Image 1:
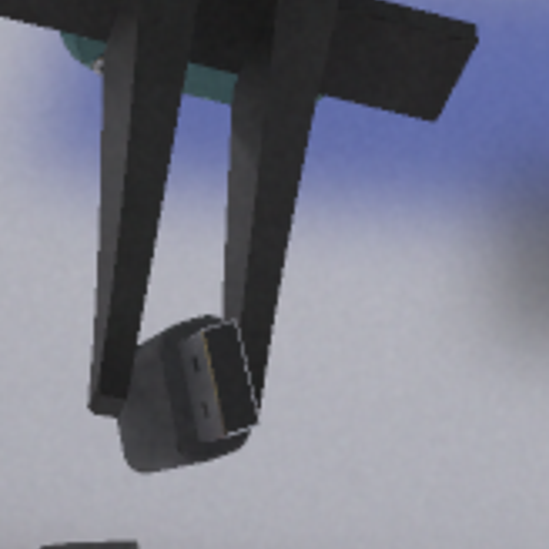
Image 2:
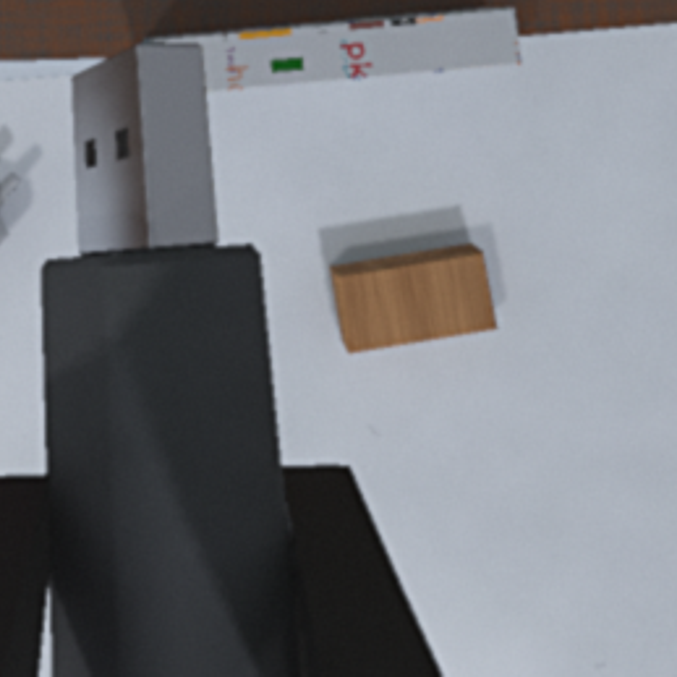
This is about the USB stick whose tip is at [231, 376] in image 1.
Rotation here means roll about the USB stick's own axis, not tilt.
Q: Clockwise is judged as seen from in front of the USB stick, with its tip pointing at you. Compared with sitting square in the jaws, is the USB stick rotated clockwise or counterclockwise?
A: counterclockwise

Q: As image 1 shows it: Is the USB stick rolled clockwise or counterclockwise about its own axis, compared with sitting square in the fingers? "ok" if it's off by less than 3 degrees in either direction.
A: counterclockwise

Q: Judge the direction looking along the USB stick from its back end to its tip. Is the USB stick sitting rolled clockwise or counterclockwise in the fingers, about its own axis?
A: clockwise
